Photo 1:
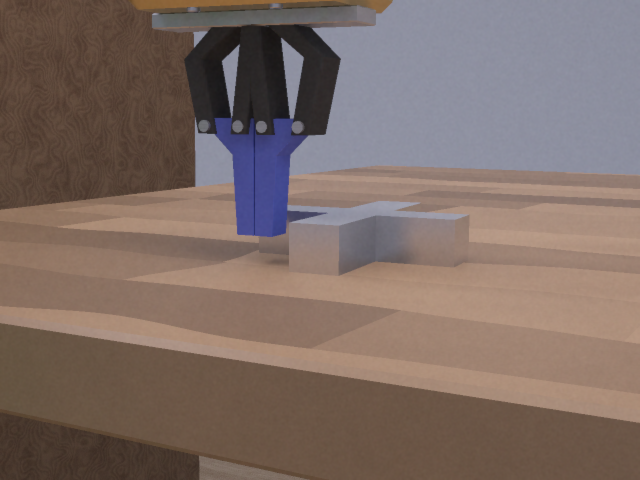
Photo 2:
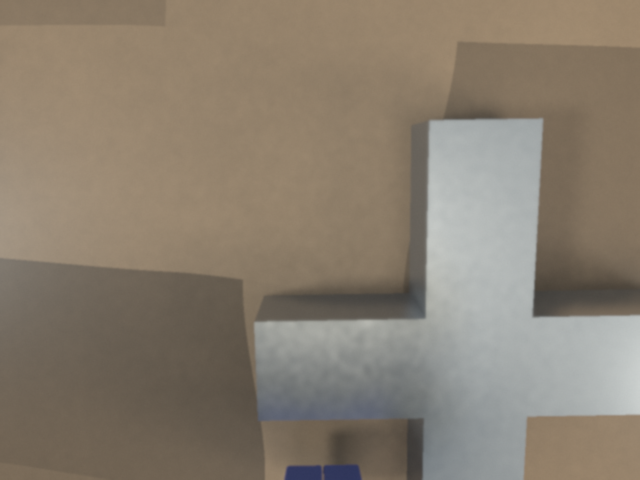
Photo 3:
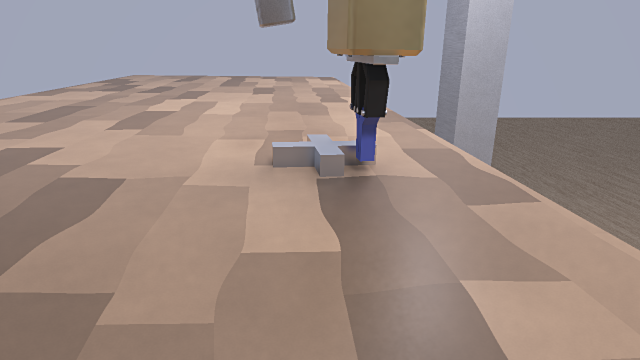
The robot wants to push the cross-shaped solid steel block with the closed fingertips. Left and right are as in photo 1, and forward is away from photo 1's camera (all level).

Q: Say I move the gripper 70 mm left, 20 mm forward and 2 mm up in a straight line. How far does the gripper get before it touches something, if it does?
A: All the way
